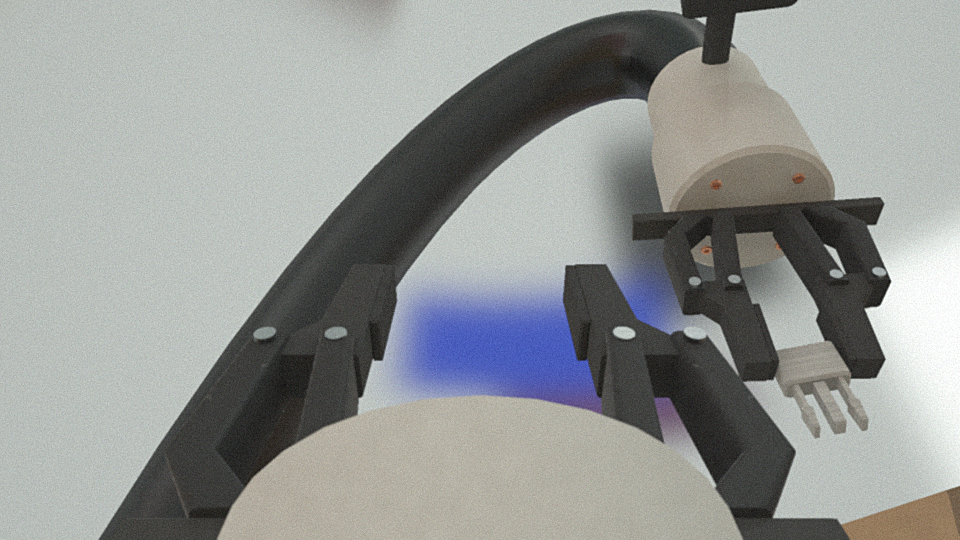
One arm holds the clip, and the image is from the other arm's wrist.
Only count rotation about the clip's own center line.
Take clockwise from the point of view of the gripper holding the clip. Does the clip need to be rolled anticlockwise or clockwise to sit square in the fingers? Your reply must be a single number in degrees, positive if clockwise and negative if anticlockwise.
-10
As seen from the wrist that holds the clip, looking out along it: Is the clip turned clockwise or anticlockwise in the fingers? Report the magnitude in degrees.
Clockwise, 10 degrees
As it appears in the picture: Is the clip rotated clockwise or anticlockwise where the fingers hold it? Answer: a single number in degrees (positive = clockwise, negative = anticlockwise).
-10
